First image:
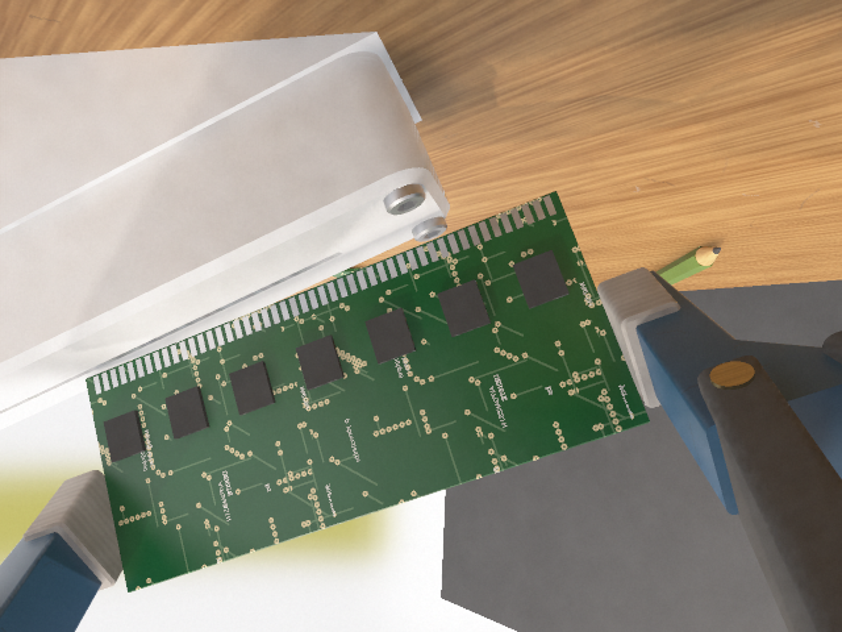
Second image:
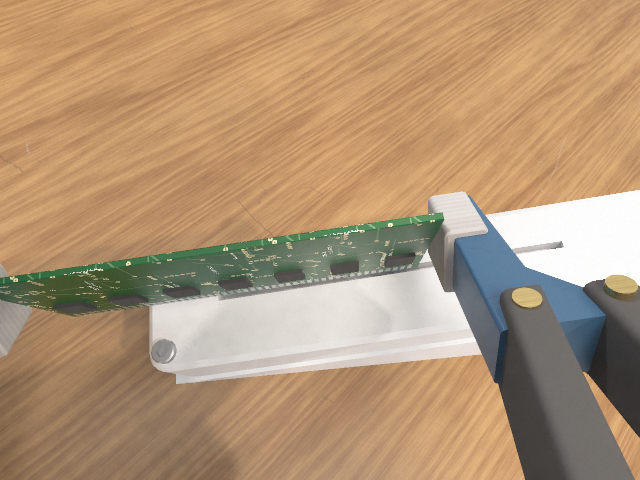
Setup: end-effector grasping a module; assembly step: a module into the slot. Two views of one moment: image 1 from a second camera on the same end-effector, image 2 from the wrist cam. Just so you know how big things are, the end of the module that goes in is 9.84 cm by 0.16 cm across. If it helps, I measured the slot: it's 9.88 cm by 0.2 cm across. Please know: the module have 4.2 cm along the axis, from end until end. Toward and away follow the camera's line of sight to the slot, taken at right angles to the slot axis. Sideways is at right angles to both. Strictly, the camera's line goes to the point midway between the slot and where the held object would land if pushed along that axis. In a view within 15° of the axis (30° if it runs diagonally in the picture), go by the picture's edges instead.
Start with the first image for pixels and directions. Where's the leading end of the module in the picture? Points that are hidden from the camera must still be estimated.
[306, 291]
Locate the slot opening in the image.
[121, 355]
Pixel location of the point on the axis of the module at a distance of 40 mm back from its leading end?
[367, 502]
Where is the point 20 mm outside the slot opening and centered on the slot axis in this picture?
[151, 451]
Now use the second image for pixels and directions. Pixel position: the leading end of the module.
[244, 289]
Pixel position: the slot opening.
[385, 271]
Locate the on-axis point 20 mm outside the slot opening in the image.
[385, 249]
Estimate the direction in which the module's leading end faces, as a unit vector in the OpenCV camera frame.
[0.07, 0.28, 0.96]
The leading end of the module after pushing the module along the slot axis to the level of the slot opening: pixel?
[248, 292]
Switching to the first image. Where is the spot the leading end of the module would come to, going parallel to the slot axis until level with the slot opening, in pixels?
[298, 272]
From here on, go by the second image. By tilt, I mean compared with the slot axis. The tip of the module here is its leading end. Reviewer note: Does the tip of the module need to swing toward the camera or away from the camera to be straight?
The tip needs to swing 5° toward the camera.
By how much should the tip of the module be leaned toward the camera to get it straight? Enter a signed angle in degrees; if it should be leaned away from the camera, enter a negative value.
5°
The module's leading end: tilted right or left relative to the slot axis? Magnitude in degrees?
Left, 2°
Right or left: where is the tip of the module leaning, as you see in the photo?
left
